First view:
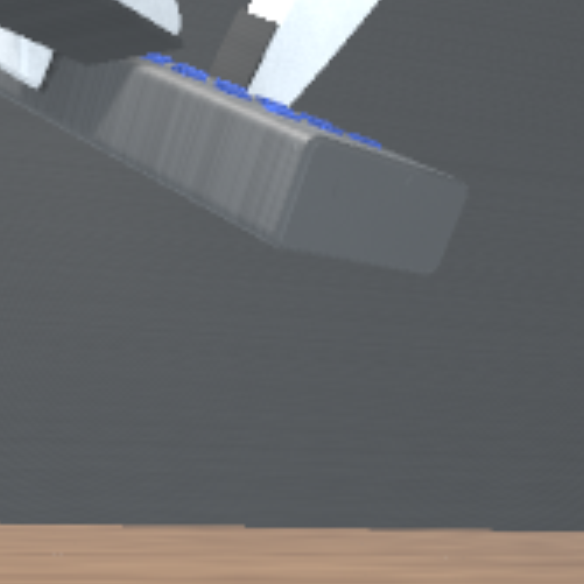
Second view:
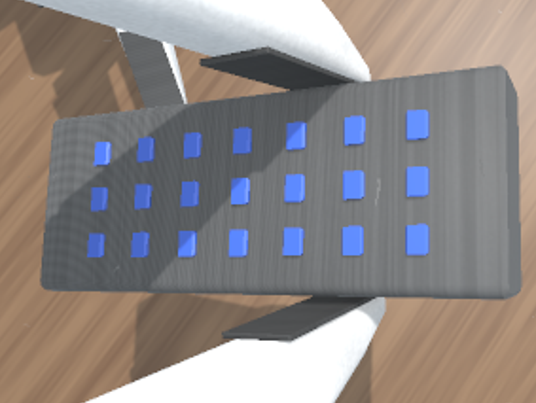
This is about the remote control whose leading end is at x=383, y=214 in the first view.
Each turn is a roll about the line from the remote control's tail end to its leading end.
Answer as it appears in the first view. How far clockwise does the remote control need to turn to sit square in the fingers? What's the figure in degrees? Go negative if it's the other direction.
+9.3

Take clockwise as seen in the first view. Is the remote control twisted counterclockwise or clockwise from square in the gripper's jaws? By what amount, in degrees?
9.3° counterclockwise
